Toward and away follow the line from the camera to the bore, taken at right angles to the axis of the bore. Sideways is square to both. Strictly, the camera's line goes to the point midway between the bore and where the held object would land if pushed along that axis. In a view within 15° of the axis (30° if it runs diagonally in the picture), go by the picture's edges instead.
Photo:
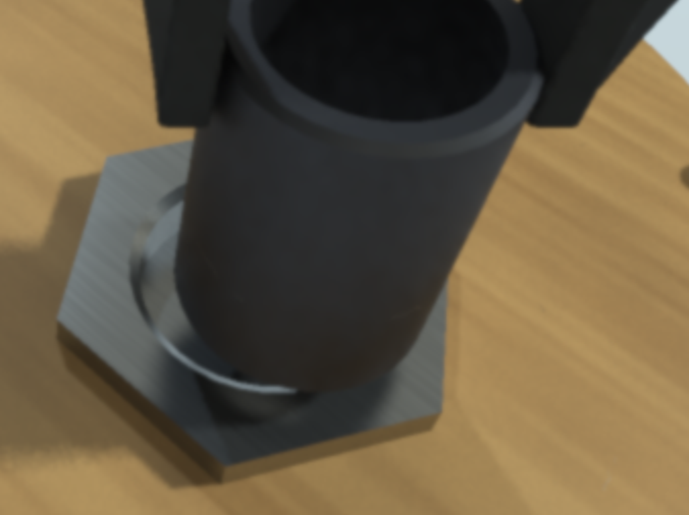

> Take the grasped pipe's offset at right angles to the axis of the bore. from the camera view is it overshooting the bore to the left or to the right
to the right

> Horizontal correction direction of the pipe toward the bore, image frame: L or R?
L

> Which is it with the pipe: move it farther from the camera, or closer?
Move it farther from the camera, 4.4 mm.

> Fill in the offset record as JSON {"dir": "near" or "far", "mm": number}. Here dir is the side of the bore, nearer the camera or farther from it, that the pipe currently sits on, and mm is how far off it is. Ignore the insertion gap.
{"dir": "near", "mm": 4.4}

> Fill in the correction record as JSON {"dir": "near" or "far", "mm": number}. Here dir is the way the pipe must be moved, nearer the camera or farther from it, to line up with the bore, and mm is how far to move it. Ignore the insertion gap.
{"dir": "far", "mm": 4.4}
